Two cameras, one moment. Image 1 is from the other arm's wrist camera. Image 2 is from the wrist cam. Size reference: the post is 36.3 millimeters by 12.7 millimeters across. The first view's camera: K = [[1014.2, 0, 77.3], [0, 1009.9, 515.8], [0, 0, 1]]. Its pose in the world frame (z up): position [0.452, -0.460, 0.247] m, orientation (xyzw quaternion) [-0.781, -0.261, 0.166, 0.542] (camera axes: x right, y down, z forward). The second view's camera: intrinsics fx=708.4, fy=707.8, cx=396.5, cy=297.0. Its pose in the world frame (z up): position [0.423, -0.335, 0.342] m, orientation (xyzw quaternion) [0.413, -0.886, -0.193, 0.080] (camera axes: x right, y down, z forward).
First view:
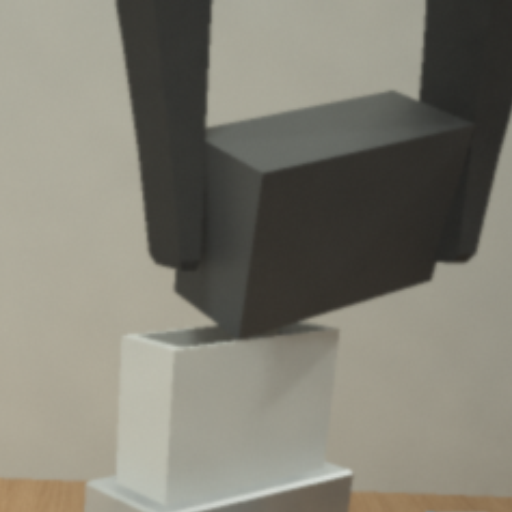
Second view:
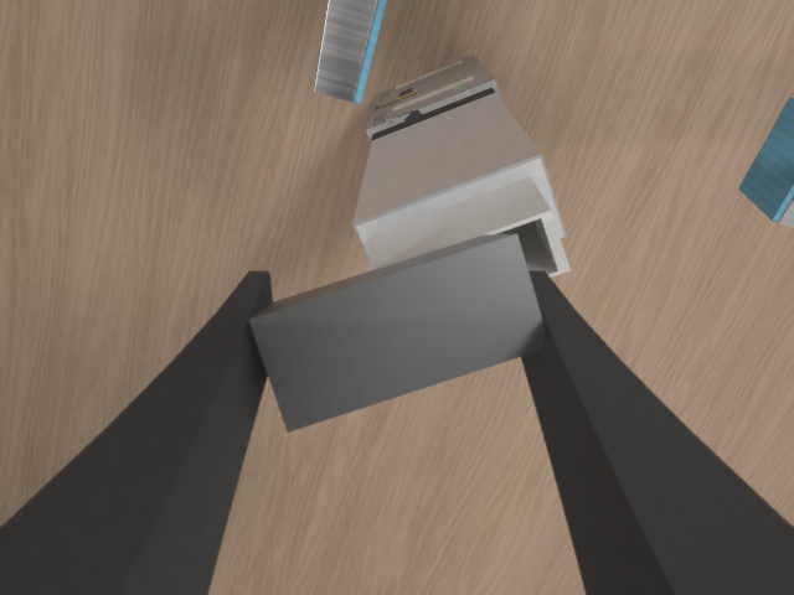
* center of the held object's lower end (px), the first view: (304, 287)
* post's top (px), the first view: (234, 332)
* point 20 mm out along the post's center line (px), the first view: (244, 204)
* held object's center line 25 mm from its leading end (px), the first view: (331, 139)
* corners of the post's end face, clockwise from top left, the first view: (121, 335), (284, 317), (340, 329), (174, 350)
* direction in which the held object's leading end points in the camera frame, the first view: [-0.02, 0.76, 0.65]
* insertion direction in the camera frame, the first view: [-0.02, 0.93, 0.36]
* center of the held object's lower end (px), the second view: (391, 314)
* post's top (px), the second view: (468, 273)
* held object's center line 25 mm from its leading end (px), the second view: (401, 331)
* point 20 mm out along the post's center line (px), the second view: (477, 319)
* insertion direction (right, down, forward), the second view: [0.02, -0.41, 0.91]
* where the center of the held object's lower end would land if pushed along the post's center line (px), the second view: (392, 300)
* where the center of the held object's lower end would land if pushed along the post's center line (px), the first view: (300, 324)

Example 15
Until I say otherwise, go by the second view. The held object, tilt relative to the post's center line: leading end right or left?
left

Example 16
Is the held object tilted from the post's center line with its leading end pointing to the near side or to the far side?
far side

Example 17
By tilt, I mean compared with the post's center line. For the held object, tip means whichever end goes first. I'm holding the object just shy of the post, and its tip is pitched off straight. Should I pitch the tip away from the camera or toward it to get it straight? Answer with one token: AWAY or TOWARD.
TOWARD

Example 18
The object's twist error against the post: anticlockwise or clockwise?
The twist error is clockwise.

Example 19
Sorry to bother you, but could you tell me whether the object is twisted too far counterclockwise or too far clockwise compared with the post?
Clockwise

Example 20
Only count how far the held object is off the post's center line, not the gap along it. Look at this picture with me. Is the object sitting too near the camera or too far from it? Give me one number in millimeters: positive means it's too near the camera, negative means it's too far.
-4.6 mm

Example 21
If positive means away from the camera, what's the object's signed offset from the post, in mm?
+4.6 mm

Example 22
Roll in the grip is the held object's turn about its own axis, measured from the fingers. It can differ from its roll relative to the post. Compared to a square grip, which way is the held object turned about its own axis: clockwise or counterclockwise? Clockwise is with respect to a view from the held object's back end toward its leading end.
counterclockwise

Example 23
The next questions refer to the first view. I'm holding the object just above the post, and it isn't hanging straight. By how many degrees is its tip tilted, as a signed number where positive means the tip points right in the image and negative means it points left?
-4°

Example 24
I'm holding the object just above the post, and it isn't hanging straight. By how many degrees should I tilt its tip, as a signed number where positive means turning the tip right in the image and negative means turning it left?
4°
